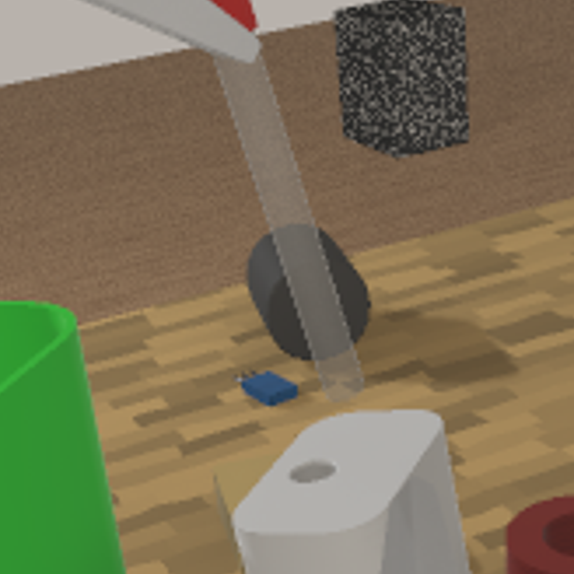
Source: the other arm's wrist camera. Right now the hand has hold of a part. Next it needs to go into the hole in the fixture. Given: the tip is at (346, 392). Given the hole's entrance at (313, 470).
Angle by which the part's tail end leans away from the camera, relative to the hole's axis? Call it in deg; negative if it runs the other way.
-2
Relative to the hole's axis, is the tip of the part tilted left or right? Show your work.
Tip at (346, 392)
50 mm back along its center line: (270, 159)
If it were straight, that would be at (293, 150)
The difference has a component of 24.7 px left
At about 5.31 px/mm, that's 24.7 / 5.31 = 4.7 mm
Its tail end leans asin(4.7 / 50) = 5° that way, so its tip points right
So: Right
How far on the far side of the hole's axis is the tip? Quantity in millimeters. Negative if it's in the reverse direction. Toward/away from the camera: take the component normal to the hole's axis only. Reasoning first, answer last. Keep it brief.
Tip at (346, 392), hole at (313, 470)
Gap along the axis ≈ 15.5 mm
Pushed straight in, it lands at (360, 459)
Its miss has a component of 0.5 px farther from the camera
Scale that way ≈ 1.93 px/mm
Offset = 0.5 / 1.93 = 0.3 mm
So: +0.3
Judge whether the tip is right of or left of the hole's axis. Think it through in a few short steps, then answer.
Tip at (346, 392), hole at (313, 470)
Gap along the axis ≈ 15.5 mm
Pushed straight in, it lands at (360, 459)
Its miss has a component of 48.2 px right
Scale that way ≈ 4.7 px/mm
Offset = 48.2 / 4.7 = 10.3 mm
So: Right
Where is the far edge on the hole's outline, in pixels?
(312, 461)
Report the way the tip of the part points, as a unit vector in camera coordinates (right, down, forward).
[0.32, 0.81, 0.49]
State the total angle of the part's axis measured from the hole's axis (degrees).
6 deg
